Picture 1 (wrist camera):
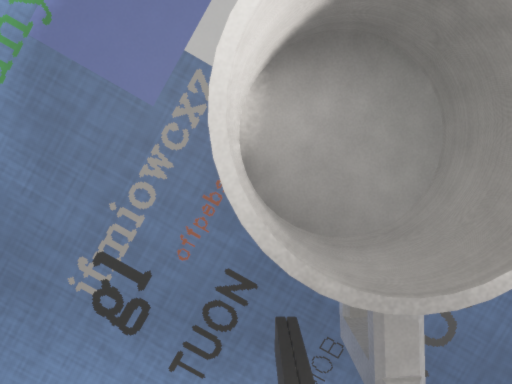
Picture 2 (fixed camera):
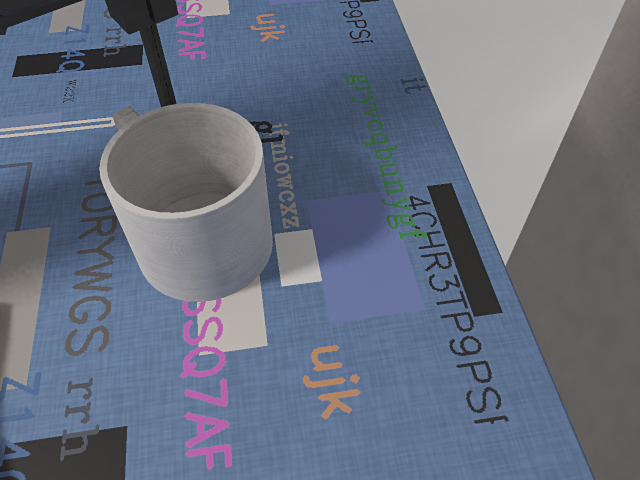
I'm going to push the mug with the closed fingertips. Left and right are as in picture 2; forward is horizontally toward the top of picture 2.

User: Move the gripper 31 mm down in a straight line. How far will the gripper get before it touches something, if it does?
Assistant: All the way
